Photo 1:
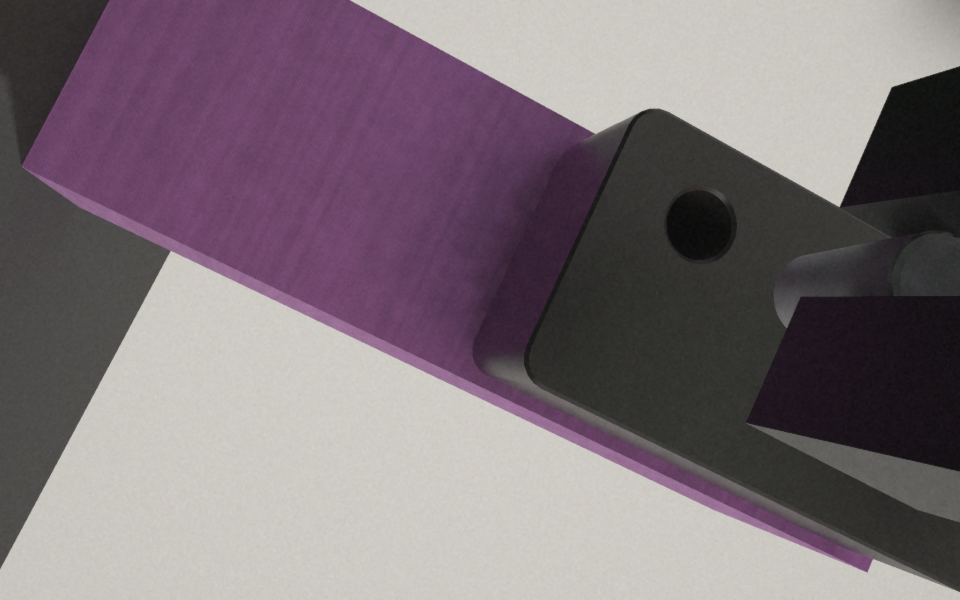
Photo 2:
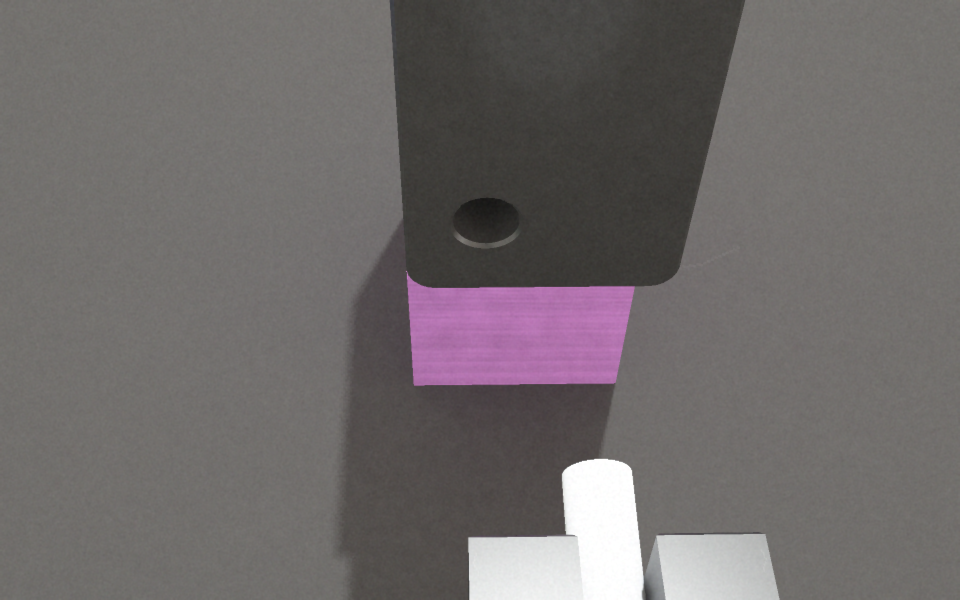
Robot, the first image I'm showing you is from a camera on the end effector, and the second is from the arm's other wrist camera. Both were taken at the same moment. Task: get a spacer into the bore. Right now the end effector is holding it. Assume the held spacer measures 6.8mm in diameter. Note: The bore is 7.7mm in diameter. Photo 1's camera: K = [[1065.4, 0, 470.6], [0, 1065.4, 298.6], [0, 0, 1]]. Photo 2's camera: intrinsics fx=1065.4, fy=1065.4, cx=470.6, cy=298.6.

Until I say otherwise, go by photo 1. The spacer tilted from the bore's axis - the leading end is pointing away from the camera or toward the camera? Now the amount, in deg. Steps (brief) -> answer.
Leading end at [814, 297]
10 mm back along its center line: [881, 289]
If it were straight, that would be at [891, 294]
The difference has a component of 8.9 px toward the camera
At about 12.84 px/mm, that's 8.9 / 12.84 = 0.7 mm
Its rear end leans asin(0.7 / 10) = 4° that way, so its leading end points away from the camera
Final answer: 4° away
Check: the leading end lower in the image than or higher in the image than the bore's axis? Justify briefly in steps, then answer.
Leading end at [814, 297], bore at [700, 224]
Gap along the axis ≈ 32.2 mm
Pushed straight in, it lands at [655, 301]
Its miss has a component of 71.2 px down in the image
Scale that way ≈ 9.2 px/mm
Offset = 71.2 / 9.2 = 7.7 mm
Final answer: Lower
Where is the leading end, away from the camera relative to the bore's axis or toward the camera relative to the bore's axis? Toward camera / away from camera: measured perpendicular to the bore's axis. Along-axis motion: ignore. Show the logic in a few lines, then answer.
Photo 1: leading end at [814, 297], bore at [700, 224]
Photo 2: leading end at [596, 474], bore at [486, 223]
Let g be the gap along the axis, d the offset away from photo 1's camera, and s the offset downward in photo 1
s ≈ 7.7 mm
In photo 1 it looks 7.6 mm out along the axis: 0.43 g + 0.9 d - 0.07 s = 7.6
In photo 2 it looks 24.7 mm out along the axis: 0.73 g - 0.59 d - 0.34 s = 24.7
Solving: g = 32.3 mm, d = -6.4 mm
Final answer: Toward
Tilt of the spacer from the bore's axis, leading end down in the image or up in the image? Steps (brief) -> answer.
Leading end at [814, 297]
10 mm back along its center line: [881, 289]
If it were straight, that would be at [891, 294]
The difference has a component of 6.3 px up in the image
At about 14.41 px/mm, that's 6.3 / 14.41 = 0.4 mm
Its rear end leans asin(0.4 / 10) = 2° that way, so its leading end points down in the image
Final answer: Down
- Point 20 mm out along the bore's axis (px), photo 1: [795, 206]
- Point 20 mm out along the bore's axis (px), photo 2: [491, 366]
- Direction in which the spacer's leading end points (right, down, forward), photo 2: [-0.02, -0.83, 0.56]
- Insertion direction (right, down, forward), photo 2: [-0.02, -0.78, 0.63]
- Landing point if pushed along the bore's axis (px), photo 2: [571, 229]
